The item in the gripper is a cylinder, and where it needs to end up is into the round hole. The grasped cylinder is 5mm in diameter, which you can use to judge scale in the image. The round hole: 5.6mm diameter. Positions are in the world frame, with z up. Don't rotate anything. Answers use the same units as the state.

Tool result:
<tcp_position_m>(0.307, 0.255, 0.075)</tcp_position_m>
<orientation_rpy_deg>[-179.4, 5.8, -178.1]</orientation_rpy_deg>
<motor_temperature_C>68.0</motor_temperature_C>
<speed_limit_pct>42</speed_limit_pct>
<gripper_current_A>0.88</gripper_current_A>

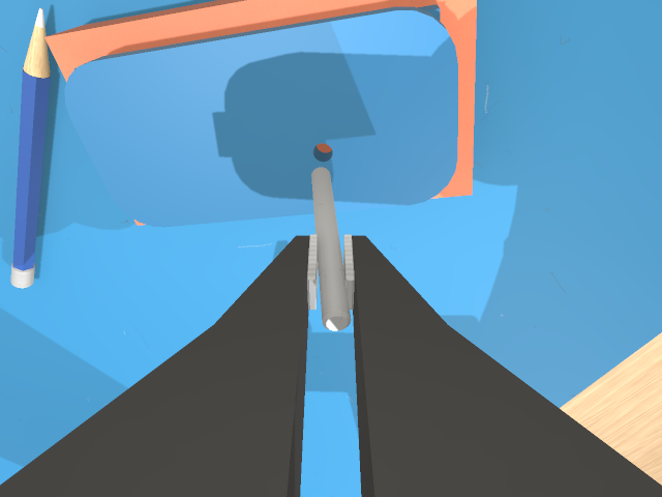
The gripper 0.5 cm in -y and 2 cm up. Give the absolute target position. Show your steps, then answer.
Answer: Now at (0.307, 0.255, 0.075)
Move by (0.000, -0.005, 0.020)
x: 0.307 + 0.000 = 0.307
y: 0.255 - 0.005 = 0.250
z: 0.075 + 0.020 = 0.095
=> (0.307, 0.250, 0.095)
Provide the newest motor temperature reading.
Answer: 68.0 C
